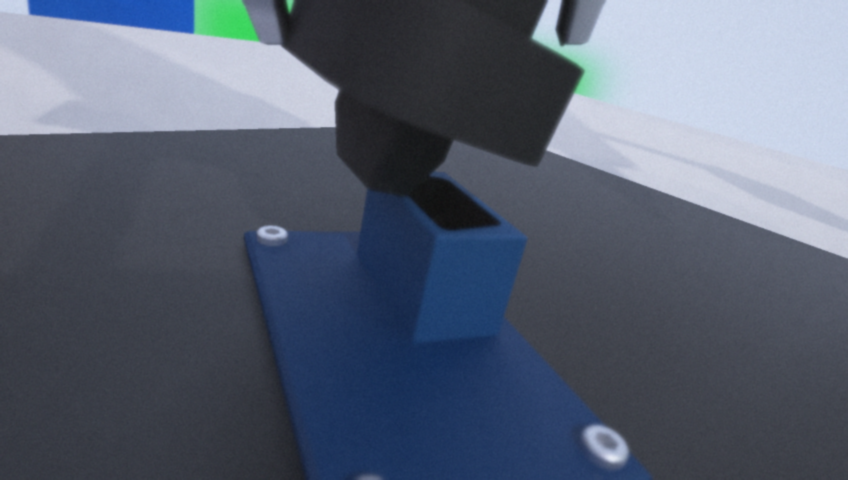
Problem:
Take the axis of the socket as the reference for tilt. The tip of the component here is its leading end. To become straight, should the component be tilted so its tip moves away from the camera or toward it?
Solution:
It should be tilted so its tip moves away from the camera.

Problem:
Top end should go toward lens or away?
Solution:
toward

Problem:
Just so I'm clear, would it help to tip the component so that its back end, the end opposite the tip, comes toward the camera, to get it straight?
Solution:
Yes

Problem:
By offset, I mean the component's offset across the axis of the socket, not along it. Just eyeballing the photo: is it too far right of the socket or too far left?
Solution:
It's too far left.

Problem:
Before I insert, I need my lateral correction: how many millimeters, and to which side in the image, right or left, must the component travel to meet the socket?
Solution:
14.5 mm, right

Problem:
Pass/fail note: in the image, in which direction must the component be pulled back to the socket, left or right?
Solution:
Right

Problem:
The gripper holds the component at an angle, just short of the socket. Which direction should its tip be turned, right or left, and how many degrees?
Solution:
Right, 11 degrees

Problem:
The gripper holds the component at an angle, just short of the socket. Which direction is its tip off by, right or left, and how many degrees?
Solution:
Left, 11 degrees

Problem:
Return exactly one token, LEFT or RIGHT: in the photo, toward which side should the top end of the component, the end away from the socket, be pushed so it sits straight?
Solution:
LEFT

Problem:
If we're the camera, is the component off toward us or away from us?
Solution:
away from us

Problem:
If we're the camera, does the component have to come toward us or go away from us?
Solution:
toward us

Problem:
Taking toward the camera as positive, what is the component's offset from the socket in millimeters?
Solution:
-1.6 mm
